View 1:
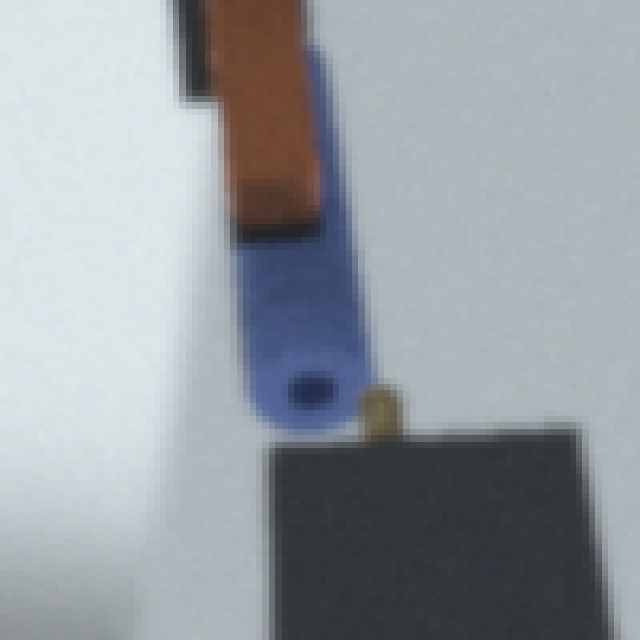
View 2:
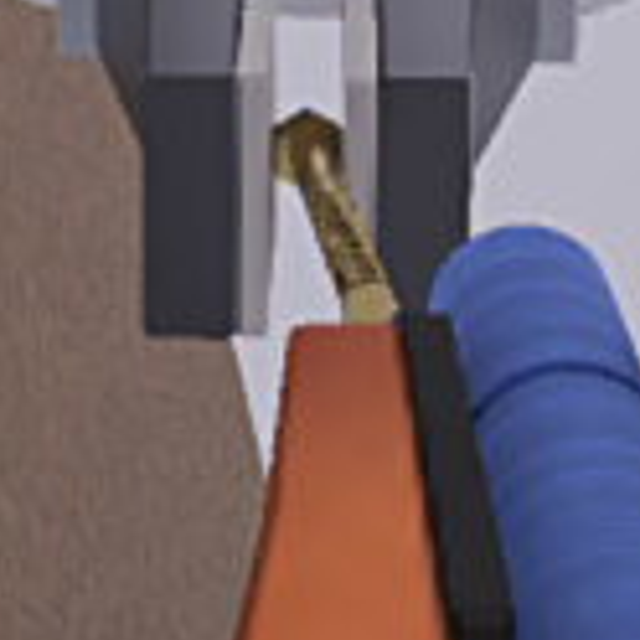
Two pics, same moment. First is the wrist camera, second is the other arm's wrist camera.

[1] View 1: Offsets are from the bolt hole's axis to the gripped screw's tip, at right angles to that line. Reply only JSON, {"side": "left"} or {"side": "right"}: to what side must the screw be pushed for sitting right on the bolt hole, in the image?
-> {"side": "left"}
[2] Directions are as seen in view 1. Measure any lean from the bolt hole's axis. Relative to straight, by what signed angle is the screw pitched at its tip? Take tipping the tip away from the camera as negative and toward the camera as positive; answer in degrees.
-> -7°
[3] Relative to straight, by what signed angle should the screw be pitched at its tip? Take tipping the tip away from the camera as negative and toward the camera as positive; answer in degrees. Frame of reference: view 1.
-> +7°
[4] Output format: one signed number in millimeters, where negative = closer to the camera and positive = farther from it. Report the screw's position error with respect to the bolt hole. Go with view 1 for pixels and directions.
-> -7.0
